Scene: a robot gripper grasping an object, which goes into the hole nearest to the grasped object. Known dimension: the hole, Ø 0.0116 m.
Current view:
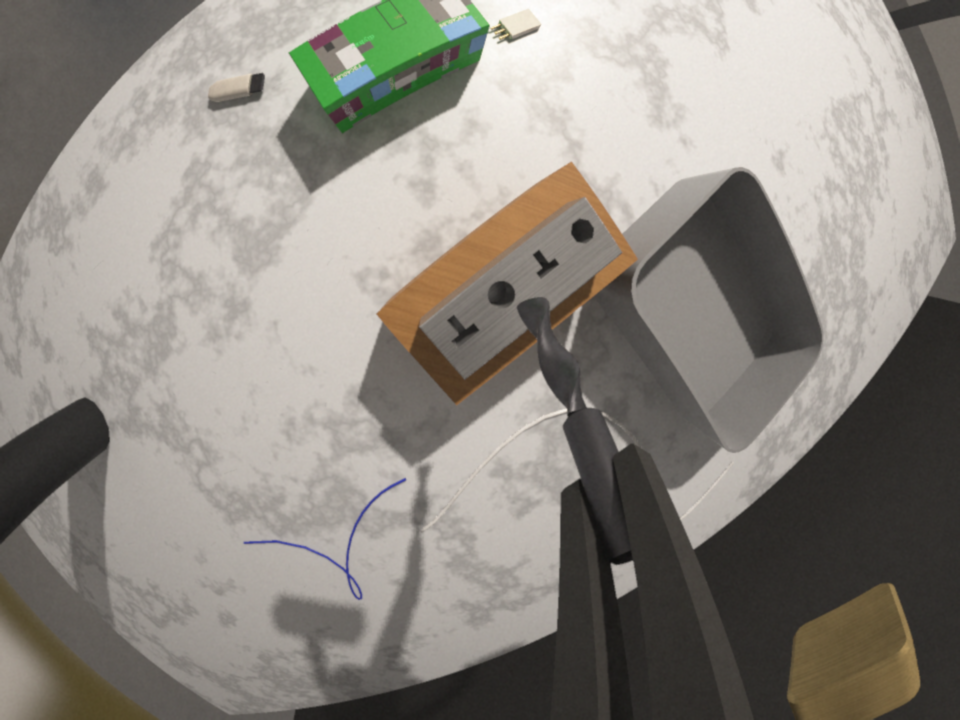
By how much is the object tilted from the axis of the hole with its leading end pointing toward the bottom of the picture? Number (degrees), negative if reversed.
-31

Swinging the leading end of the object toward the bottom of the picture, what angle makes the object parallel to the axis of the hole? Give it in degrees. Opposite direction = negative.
31

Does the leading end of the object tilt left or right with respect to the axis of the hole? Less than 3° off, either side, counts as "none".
left

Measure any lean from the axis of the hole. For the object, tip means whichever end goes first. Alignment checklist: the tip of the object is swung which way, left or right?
left

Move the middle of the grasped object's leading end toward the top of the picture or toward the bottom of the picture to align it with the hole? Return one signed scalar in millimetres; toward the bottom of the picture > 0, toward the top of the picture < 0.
0.5

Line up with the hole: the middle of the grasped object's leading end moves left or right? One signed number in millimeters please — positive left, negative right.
4.7

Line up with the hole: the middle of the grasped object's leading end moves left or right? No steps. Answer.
left

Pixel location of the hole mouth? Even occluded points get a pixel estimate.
(501, 294)

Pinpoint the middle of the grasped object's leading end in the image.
(532, 303)

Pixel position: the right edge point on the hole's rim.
(515, 294)

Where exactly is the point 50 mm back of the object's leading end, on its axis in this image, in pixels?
(584, 427)

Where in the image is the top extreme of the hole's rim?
(501, 280)

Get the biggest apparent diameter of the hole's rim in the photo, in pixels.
28 px

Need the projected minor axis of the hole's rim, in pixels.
27 px

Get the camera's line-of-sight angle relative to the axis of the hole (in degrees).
12°

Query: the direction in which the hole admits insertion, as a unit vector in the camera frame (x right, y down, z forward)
[-0.11, -0.25, 0.96]

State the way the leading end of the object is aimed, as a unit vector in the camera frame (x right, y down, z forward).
[-0.18, -0.71, 0.68]

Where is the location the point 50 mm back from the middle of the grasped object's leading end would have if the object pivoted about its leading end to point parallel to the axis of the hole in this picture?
(588, 334)

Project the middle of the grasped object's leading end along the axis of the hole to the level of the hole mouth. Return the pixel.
(512, 293)
